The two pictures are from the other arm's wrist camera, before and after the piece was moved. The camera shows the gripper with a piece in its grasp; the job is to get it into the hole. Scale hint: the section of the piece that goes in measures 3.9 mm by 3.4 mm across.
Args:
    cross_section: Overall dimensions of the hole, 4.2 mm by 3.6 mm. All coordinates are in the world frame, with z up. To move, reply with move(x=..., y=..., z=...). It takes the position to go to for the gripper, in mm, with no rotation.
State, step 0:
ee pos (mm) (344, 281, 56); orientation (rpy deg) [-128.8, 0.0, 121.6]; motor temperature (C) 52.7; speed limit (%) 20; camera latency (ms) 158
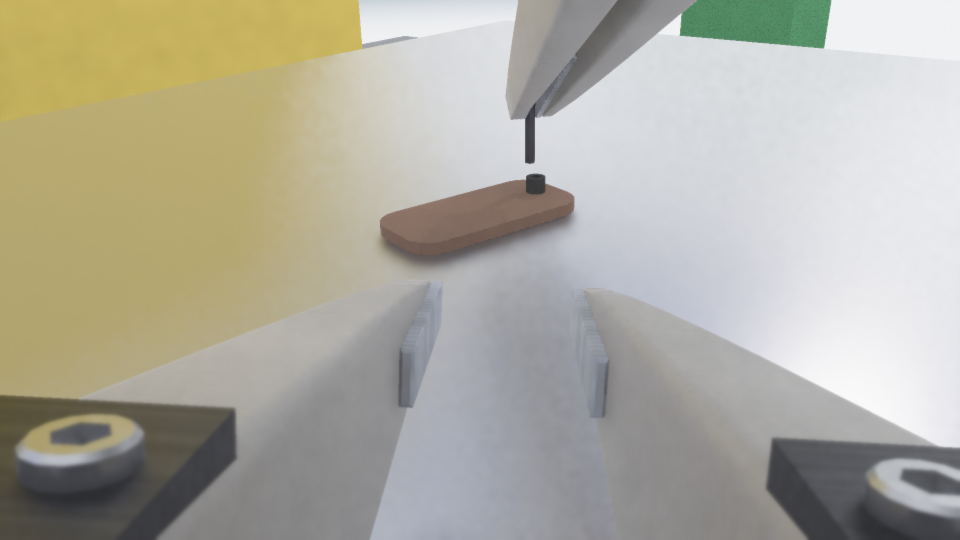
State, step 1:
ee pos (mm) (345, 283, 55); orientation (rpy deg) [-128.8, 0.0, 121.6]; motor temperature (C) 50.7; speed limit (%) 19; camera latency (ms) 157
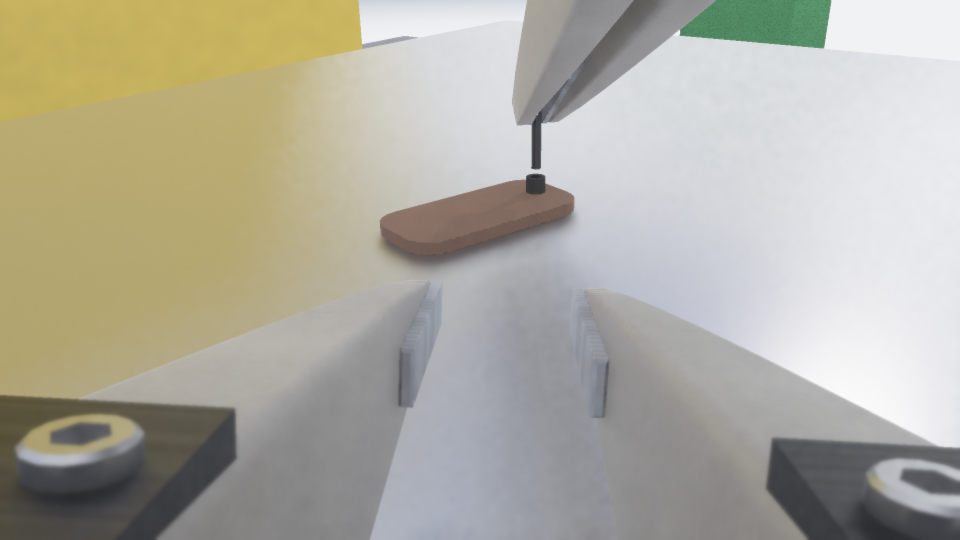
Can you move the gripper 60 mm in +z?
move(x=345, y=283, z=115)

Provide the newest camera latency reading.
157 ms

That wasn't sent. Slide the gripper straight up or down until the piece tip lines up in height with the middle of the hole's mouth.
move(x=345, y=283, z=53)
